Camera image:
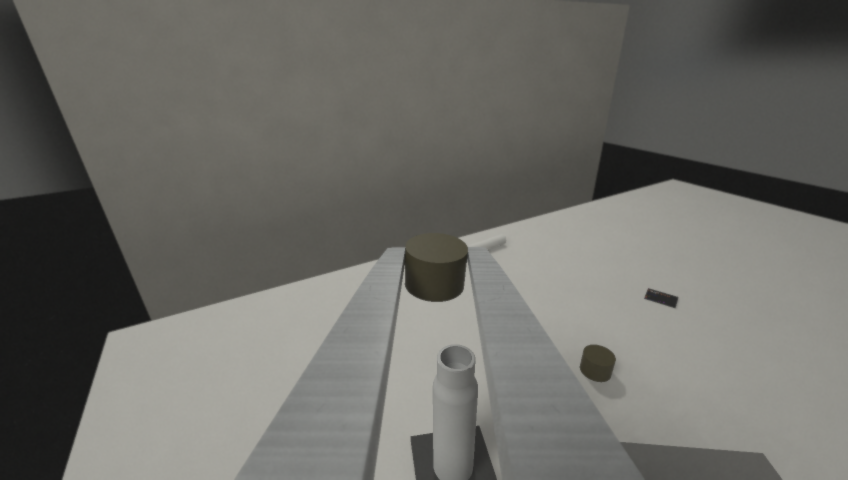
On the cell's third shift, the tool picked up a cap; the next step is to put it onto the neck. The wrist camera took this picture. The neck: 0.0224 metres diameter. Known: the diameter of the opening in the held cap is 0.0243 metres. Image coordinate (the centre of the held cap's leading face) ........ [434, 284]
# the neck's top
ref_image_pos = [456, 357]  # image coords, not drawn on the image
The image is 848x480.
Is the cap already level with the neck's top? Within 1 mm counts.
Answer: no
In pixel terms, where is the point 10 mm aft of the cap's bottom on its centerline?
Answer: [435, 265]
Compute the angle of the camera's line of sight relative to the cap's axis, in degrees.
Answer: 56
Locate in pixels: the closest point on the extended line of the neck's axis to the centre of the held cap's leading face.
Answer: [458, 260]
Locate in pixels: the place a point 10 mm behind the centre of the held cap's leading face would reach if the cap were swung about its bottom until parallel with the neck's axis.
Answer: [434, 265]
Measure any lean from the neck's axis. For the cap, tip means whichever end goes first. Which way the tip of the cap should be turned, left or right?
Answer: It should be turned to the right.
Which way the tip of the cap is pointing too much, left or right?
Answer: It points too much to the left.
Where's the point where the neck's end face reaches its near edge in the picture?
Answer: [456, 371]
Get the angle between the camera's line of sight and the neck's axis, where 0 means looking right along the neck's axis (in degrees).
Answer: 46
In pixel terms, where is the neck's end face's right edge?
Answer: [474, 357]
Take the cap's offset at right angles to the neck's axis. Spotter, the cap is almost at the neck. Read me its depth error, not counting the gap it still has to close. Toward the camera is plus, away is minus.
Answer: +22 mm
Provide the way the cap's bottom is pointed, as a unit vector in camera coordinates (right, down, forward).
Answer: [-0.04, 0.89, 0.46]
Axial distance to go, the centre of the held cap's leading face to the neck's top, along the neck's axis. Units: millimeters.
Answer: 65 mm
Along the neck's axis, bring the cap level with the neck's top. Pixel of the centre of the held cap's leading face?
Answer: [435, 386]
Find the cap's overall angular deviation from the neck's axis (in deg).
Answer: 3
